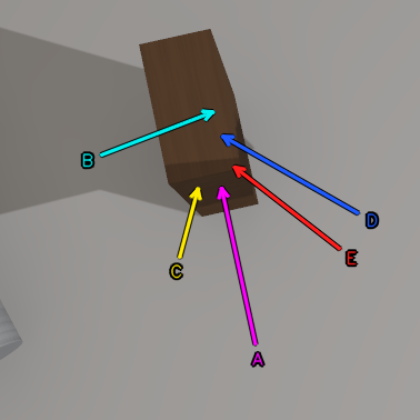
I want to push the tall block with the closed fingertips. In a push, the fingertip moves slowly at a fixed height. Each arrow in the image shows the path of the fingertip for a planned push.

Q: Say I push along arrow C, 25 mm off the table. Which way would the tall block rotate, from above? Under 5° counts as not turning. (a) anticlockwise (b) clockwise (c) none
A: c
